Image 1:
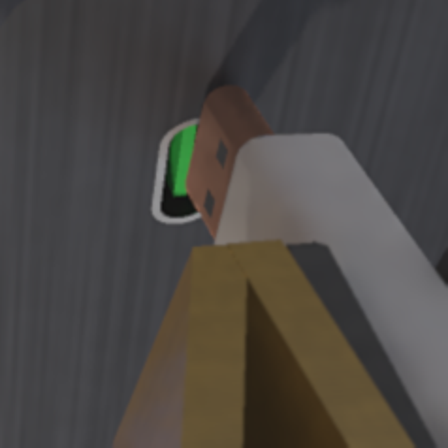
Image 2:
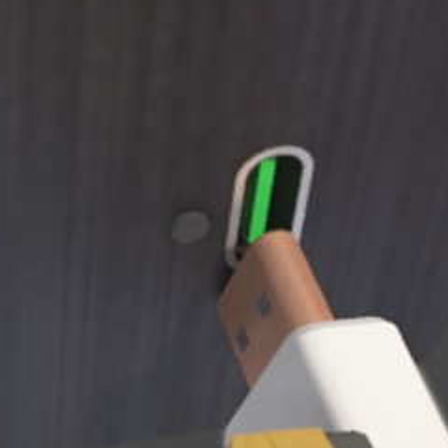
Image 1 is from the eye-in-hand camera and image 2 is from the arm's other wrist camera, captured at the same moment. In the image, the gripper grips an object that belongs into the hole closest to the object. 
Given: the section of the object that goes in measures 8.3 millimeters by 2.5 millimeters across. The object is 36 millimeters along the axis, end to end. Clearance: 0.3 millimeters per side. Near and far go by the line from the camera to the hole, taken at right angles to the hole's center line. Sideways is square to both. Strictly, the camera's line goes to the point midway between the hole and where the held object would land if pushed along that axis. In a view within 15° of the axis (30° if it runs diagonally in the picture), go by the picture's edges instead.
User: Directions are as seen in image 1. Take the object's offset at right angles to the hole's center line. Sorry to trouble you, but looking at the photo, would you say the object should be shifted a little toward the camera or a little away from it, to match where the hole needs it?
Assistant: away

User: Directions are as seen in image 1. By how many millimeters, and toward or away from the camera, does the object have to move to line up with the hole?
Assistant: 3.3 mm away from the camera.

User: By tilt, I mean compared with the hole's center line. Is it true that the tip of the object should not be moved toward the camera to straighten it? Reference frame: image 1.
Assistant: No

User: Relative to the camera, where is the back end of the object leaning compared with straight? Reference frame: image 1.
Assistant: Toward the camera

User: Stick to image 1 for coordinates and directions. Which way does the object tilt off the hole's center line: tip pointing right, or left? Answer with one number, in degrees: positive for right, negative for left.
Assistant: -3.2

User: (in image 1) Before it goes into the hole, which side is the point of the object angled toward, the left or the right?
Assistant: It's angled toward the left.

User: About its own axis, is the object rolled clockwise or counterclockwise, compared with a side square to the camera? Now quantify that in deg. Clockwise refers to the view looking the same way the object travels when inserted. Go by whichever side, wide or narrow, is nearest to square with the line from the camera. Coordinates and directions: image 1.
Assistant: Clockwise, 33.4 degrees

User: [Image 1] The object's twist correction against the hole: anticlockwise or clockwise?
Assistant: The twist correction is anticlockwise.

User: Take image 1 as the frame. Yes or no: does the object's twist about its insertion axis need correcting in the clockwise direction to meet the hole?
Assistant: No
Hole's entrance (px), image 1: [189, 171]
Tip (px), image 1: [214, 139]
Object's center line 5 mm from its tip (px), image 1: [250, 198]
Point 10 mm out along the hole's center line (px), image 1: [259, 313]
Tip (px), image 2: [252, 269]
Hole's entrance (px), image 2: [267, 211]
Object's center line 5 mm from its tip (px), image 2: [287, 347]
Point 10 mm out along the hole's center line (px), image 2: [346, 353]
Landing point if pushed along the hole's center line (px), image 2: [247, 258]
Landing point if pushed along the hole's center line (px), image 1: [208, 128]
